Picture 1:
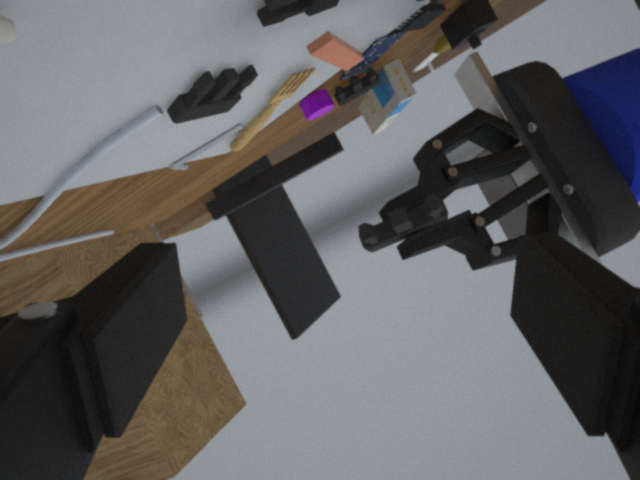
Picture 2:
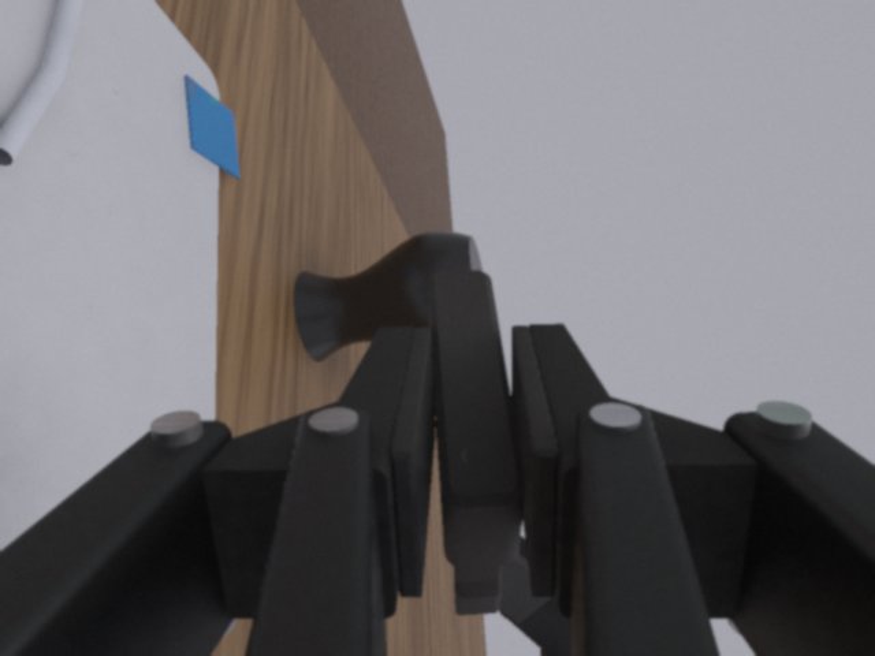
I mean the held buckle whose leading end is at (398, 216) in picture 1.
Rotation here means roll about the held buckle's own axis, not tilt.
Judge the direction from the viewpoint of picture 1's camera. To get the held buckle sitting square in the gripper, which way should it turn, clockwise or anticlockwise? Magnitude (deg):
Anticlockwise, 4°
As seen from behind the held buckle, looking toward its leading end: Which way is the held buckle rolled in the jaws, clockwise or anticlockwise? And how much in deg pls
Anticlockwise, 4°
